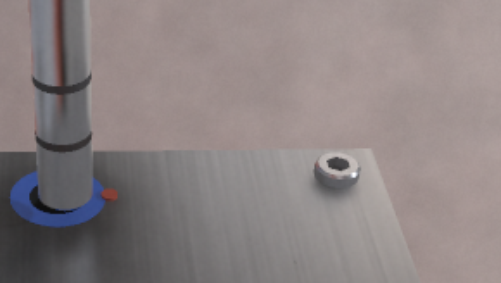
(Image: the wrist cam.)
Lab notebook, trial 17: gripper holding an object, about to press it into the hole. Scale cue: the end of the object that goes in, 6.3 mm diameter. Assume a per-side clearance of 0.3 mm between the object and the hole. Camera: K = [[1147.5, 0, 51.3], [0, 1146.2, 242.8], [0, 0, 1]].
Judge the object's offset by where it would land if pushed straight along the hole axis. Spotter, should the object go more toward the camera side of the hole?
No
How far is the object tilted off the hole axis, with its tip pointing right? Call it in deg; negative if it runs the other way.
1
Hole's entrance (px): (57, 196)
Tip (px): (65, 199)
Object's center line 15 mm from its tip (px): (62, 90)
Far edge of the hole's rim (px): (57, 179)
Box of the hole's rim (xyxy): [29, 179, 86, 214]
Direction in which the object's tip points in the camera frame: [0.03, 0.77, 0.64]
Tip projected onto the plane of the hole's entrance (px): (65, 216)
